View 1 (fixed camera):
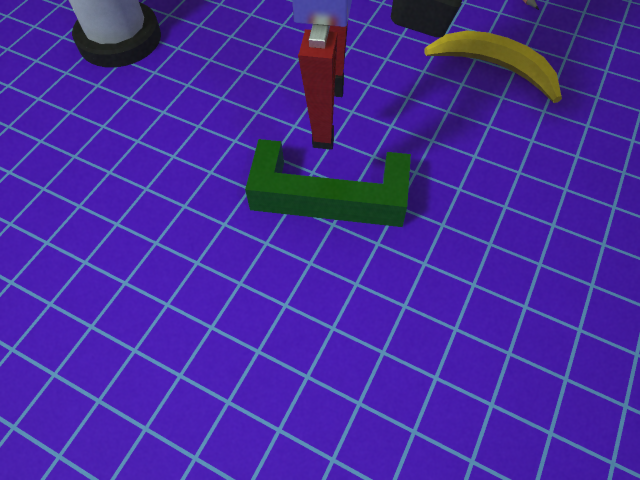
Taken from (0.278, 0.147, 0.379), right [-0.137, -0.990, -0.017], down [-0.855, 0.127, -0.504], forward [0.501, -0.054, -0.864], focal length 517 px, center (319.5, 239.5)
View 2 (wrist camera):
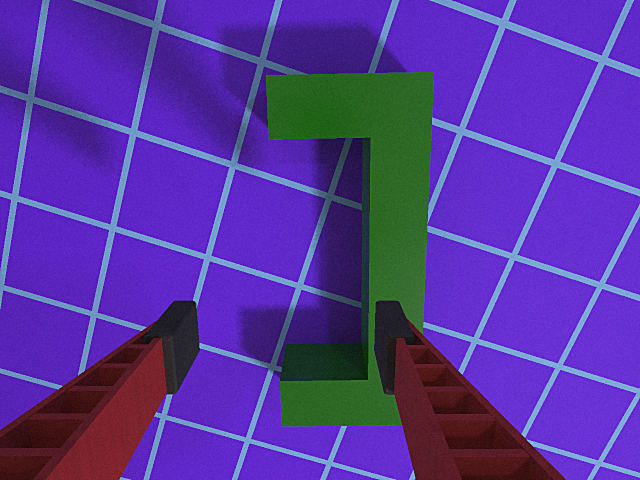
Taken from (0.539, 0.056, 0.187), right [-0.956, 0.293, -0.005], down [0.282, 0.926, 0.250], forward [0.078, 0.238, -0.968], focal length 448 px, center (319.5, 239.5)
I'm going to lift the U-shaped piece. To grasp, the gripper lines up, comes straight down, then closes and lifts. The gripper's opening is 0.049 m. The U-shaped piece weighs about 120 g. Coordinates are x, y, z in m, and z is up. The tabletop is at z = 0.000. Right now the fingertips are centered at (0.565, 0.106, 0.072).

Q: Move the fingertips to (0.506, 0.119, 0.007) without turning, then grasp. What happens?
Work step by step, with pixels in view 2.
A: Open fingertips: (383, 249) and (502, 249)
Their height above the table: 0.007 m
Way in: a finger hits the U-shaped piece at (390, 246).
Answer: A finger hits the U-shaped piece on the way in.
